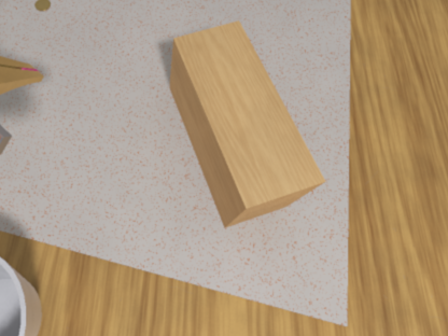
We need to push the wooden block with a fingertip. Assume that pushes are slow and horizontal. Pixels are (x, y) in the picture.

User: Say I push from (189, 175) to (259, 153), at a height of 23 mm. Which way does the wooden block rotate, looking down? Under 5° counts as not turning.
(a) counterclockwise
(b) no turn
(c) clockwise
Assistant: a
